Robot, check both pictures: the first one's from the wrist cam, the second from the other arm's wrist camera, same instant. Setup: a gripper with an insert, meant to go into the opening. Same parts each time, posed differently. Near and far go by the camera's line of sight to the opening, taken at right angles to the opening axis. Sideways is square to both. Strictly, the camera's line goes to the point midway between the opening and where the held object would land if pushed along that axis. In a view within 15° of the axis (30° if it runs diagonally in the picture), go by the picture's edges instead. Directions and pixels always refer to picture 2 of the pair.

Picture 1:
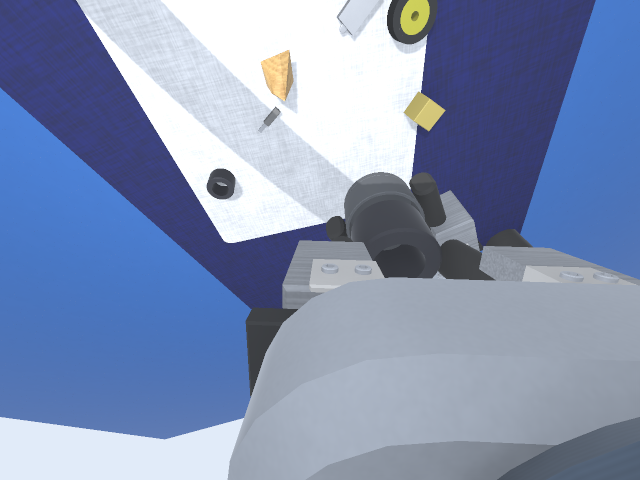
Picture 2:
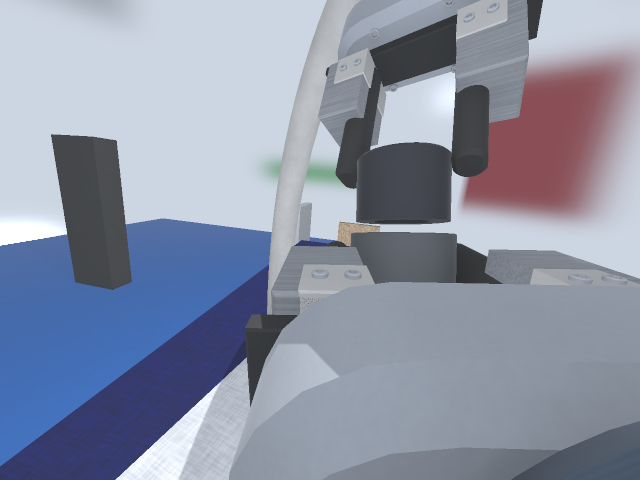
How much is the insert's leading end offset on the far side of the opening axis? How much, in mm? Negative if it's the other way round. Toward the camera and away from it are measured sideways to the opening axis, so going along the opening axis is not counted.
0.0

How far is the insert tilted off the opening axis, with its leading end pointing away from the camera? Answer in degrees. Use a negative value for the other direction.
0

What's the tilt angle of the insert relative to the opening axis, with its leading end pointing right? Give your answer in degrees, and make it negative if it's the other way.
0
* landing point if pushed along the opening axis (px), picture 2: (400, 233)
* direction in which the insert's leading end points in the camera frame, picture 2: [-0.02, 1.00, 0.00]

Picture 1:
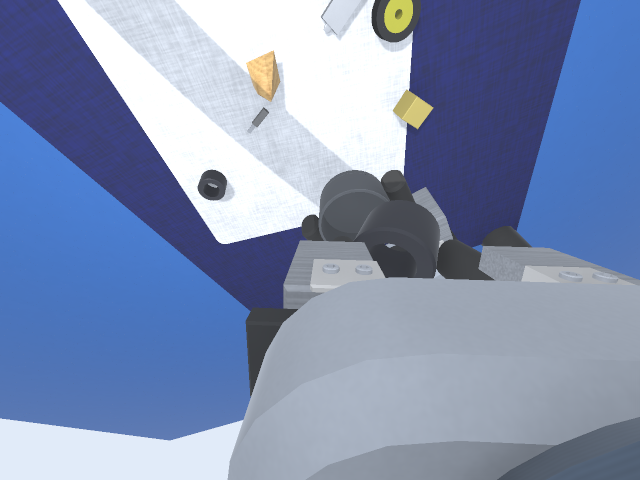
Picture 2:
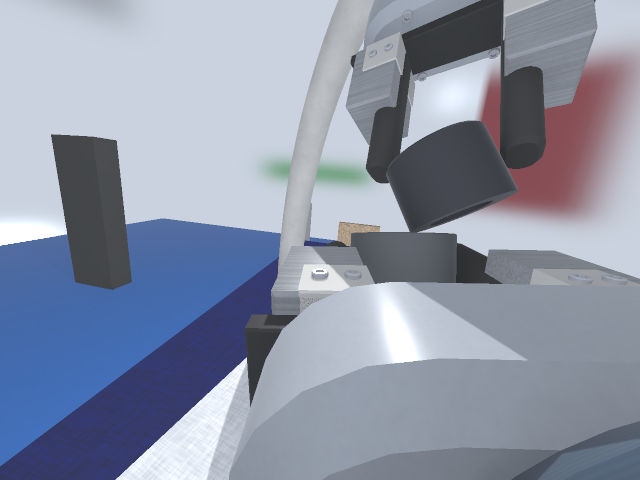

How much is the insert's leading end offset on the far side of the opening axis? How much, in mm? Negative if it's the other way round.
-4.0

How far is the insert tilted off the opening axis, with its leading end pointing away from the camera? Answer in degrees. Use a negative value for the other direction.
-2

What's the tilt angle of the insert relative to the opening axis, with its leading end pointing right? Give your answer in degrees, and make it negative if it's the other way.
22
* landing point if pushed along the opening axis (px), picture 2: (459, 233)
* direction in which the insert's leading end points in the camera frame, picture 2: [0.32, 0.93, -0.18]

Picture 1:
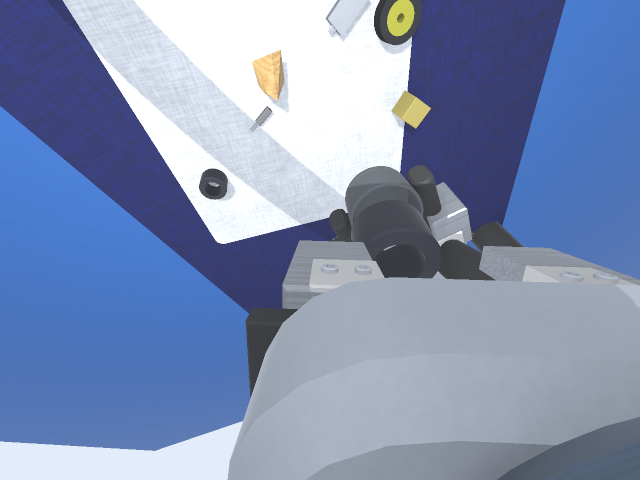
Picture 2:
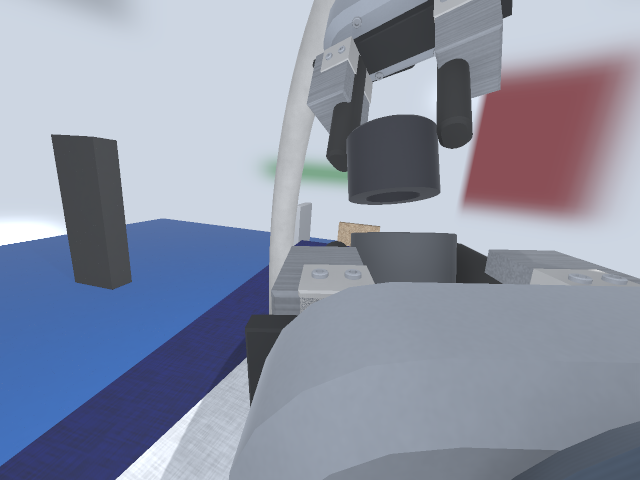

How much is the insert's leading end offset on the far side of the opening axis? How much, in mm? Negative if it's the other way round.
0.9

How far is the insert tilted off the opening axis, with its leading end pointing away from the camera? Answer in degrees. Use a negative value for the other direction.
-1

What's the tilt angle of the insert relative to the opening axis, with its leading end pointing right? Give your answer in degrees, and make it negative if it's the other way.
3
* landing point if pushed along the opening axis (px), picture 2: (391, 233)
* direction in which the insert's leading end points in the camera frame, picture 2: [0.03, 1.00, -0.03]
